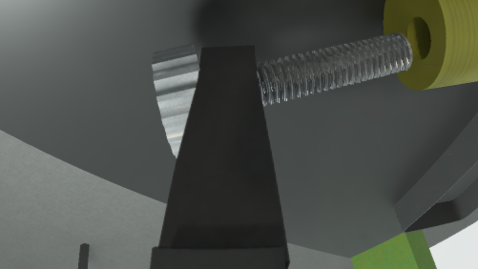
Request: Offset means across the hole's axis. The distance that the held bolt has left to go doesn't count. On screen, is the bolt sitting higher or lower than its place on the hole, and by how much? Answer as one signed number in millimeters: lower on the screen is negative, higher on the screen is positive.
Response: -6 mm
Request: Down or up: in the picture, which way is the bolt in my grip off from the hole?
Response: down
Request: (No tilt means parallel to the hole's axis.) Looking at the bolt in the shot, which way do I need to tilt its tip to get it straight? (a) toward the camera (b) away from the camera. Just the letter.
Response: a
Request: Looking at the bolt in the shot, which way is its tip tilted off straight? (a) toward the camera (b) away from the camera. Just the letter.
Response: b
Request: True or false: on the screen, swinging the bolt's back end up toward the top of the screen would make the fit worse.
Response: False
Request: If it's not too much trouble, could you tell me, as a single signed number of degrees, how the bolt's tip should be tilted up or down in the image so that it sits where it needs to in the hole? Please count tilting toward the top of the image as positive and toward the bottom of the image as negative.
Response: -6°
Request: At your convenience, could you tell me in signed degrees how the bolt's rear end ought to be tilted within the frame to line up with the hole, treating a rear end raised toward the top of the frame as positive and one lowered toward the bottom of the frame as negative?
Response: +6°
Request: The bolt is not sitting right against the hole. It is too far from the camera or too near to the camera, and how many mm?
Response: Too far from the camera, by 5 mm.
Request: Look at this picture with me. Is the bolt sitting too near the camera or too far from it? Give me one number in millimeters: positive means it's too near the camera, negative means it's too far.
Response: -5 mm
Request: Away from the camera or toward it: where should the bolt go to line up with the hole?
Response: Toward it
